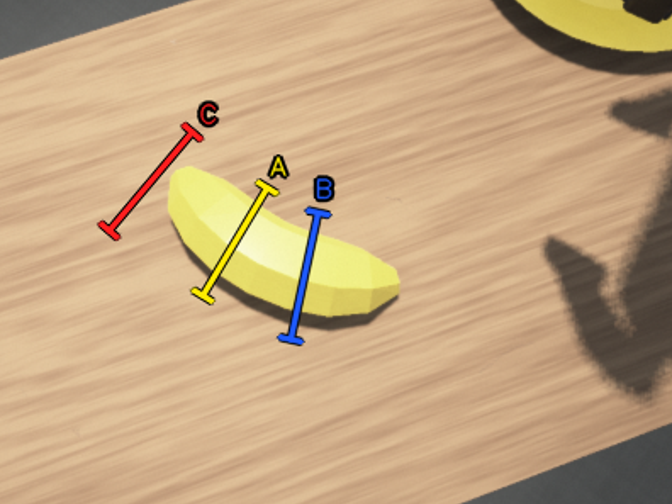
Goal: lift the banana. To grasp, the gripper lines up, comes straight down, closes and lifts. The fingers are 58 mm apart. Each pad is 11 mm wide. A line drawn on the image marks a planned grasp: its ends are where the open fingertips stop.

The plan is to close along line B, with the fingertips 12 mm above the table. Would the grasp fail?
No
